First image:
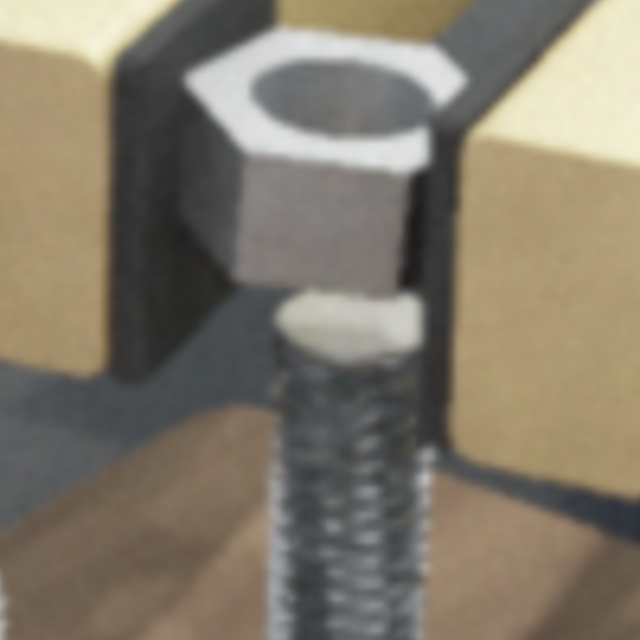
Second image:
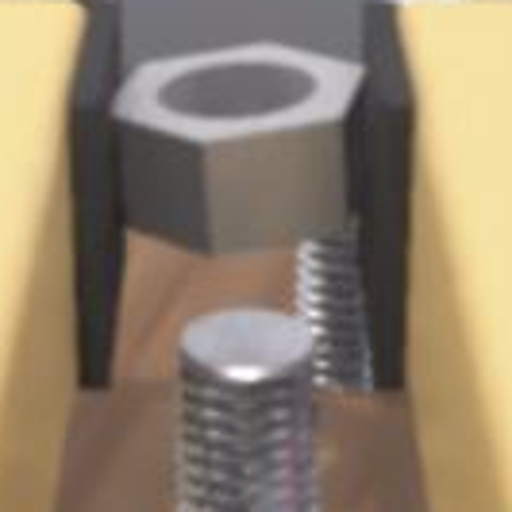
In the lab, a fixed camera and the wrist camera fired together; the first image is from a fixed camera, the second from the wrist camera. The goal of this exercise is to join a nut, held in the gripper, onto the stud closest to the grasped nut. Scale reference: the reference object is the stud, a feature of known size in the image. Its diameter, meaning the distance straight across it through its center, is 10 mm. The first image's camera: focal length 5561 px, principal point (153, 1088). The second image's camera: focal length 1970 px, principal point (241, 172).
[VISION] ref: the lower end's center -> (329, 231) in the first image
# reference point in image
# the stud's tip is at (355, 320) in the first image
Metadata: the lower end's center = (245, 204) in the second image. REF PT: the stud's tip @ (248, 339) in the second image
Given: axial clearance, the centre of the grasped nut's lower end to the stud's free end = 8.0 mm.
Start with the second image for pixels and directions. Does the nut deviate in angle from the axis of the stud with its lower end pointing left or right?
Right
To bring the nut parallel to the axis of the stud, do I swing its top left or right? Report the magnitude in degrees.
4 degrees right
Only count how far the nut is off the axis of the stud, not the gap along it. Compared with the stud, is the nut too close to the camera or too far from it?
Too far
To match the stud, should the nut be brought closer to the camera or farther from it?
Closer
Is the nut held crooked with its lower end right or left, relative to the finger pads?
Right
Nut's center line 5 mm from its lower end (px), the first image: (337, 153)
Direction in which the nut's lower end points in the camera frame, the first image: [-0.08, 0.81, 0.59]
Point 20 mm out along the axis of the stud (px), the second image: (248, 63)
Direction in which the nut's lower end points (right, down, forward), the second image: [0.07, 0.92, 0.39]
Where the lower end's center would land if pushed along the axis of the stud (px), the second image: (245, 307)
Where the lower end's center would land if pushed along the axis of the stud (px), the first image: (325, 354)
